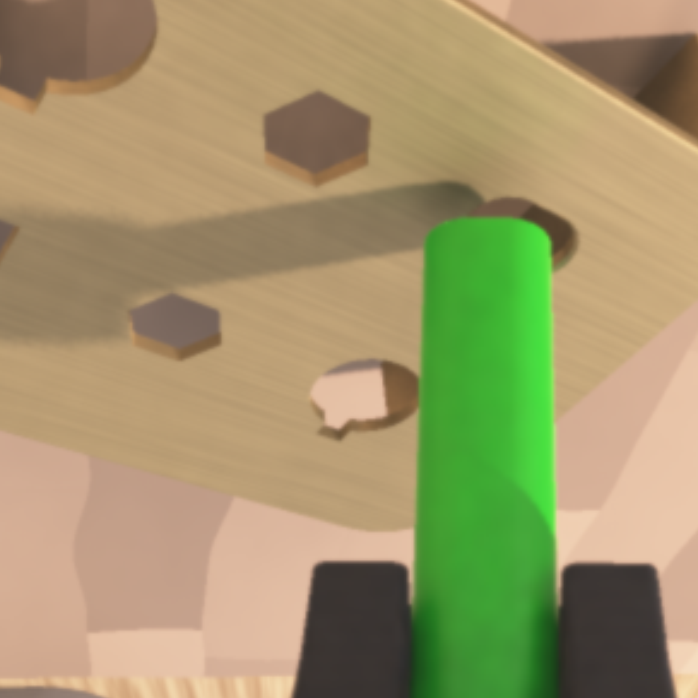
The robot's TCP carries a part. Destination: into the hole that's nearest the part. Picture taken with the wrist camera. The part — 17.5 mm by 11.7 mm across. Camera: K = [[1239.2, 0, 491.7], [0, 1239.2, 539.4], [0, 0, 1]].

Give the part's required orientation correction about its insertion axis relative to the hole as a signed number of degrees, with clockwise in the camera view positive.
38°
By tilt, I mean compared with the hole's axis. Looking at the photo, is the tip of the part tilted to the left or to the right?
To the right.
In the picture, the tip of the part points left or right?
right
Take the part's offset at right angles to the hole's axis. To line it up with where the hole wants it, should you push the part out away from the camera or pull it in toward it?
Push out
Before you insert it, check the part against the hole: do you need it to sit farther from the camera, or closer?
Farther
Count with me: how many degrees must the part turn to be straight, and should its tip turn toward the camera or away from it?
5 degrees, away from the camera.
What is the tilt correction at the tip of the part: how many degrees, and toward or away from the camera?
5° away from the camera
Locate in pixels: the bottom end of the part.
(487, 240)
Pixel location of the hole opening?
(520, 239)
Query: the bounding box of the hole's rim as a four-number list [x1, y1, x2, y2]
[463, 200, 574, 275]
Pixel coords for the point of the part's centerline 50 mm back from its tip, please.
(485, 570)
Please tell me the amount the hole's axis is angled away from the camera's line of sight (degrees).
45°
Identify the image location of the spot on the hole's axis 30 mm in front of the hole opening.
(554, 400)
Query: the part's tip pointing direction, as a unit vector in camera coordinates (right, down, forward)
[0.00, -0.90, 0.43]
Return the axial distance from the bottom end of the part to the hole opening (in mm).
5.9 mm
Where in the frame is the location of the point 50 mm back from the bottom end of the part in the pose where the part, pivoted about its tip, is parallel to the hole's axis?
(545, 544)
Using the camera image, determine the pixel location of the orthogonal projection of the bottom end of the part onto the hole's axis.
(526, 268)
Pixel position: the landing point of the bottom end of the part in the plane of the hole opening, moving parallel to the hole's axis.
(481, 210)
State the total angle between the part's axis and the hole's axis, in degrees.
11°
